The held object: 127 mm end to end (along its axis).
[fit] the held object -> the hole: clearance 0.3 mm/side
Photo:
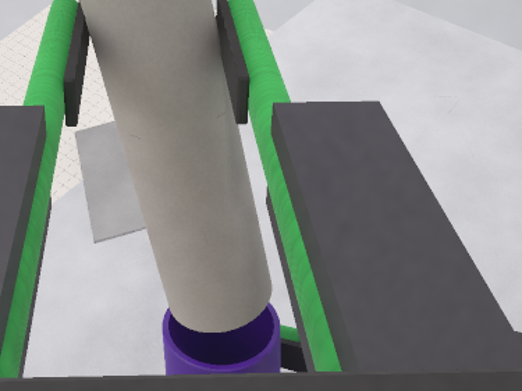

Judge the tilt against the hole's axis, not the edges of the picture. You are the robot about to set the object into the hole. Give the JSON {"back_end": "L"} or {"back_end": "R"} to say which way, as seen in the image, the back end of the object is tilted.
{"back_end": "L"}
